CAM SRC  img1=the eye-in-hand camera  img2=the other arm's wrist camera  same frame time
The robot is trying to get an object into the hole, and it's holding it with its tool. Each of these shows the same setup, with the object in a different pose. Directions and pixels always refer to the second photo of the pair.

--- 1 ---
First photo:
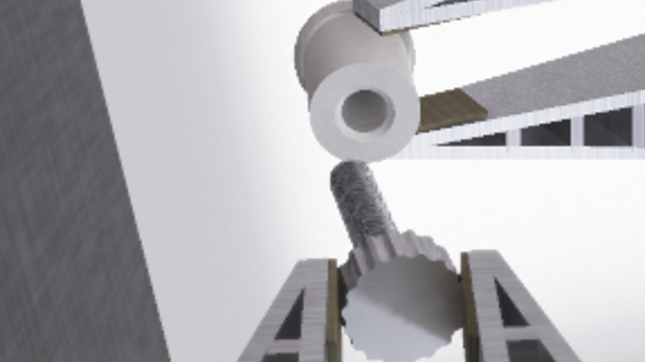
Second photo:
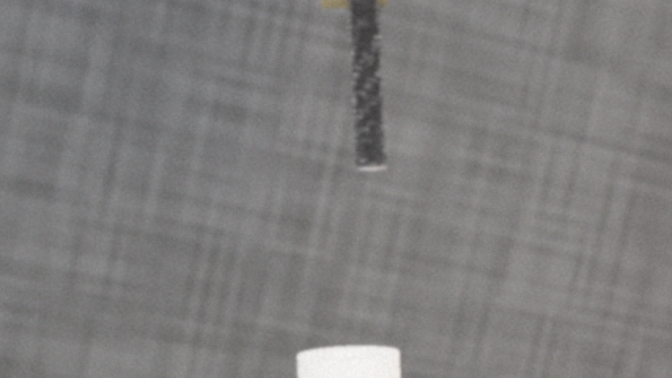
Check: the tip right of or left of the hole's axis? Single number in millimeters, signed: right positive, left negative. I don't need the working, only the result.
5
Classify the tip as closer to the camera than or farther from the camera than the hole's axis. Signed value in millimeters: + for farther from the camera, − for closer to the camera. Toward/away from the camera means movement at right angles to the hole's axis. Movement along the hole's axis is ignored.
4
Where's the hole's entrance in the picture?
(348, 353)
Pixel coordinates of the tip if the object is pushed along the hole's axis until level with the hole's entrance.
(377, 349)
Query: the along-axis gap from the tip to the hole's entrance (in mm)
30 mm

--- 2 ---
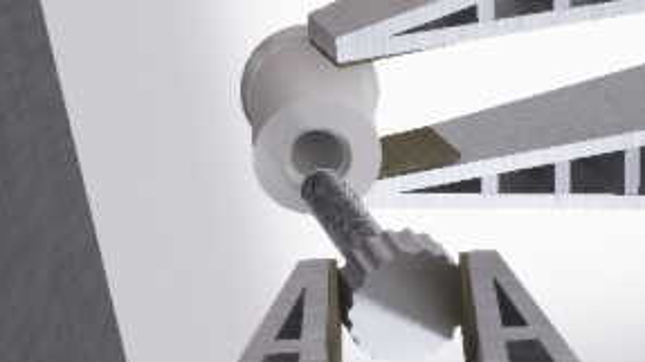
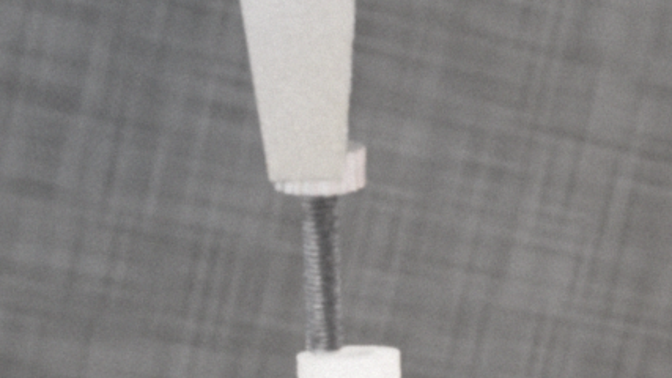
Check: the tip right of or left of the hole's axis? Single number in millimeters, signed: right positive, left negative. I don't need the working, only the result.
-4
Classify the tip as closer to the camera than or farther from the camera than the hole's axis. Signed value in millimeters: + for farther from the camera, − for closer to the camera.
0
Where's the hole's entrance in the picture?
(348, 353)
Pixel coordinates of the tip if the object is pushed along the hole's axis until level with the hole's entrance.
(324, 354)
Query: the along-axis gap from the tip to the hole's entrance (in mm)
1 mm

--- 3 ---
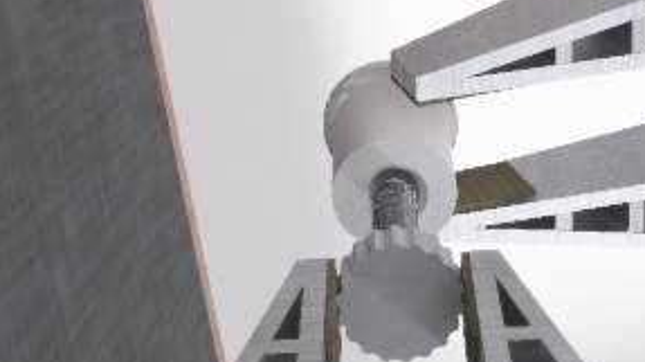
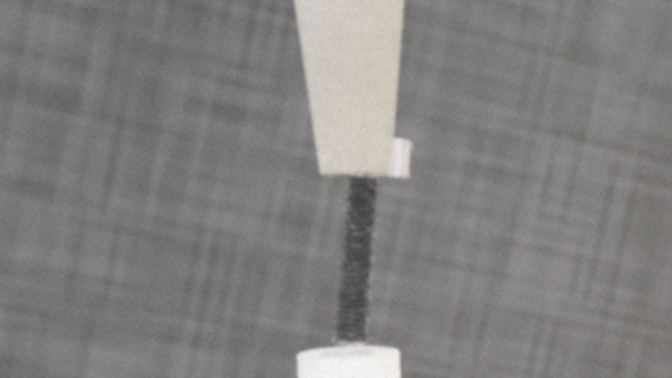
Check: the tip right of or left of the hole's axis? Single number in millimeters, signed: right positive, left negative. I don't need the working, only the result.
0
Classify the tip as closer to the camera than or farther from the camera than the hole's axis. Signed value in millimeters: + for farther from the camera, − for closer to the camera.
0
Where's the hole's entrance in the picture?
(348, 353)
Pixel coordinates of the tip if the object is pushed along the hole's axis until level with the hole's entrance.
(350, 353)
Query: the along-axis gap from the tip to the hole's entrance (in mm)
2 mm
